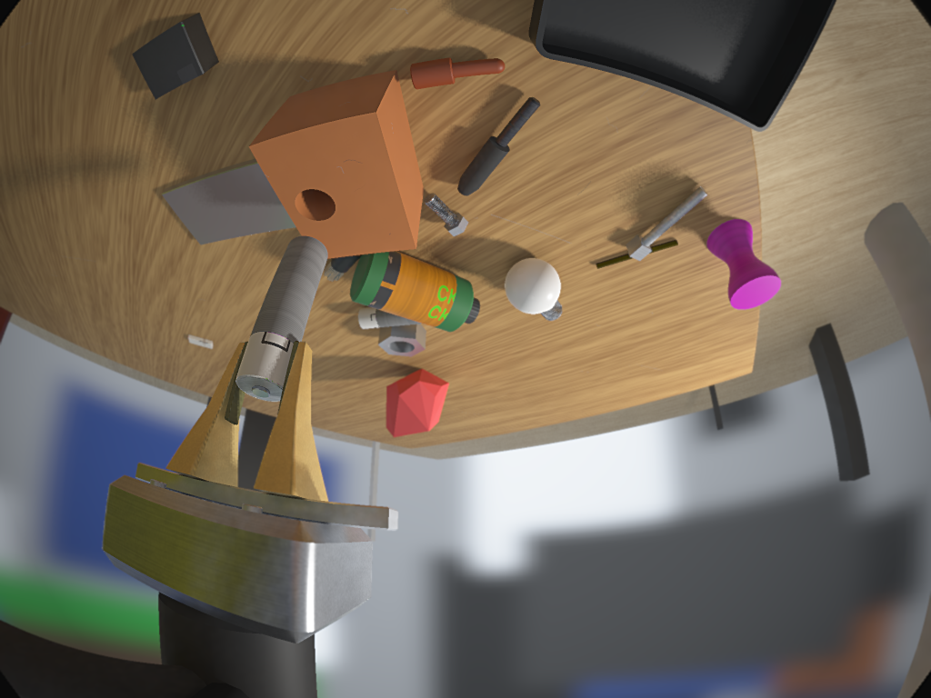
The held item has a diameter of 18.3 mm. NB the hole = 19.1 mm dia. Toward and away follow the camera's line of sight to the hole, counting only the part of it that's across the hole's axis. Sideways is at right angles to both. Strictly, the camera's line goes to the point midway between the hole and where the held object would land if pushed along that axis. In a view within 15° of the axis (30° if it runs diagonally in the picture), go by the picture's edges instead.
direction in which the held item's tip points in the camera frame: [-0.02, -0.83, 0.55]
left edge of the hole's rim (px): (295, 198)
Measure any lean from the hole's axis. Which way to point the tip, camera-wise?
Toward the camera.
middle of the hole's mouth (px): (315, 205)
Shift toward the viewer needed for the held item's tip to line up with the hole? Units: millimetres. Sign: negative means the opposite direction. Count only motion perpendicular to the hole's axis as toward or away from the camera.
8
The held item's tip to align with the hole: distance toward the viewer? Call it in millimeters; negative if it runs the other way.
8
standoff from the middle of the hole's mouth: 20 mm
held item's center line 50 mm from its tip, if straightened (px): (277, 360)
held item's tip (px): (307, 251)
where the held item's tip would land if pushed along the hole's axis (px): (319, 219)
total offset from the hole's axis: 9 mm
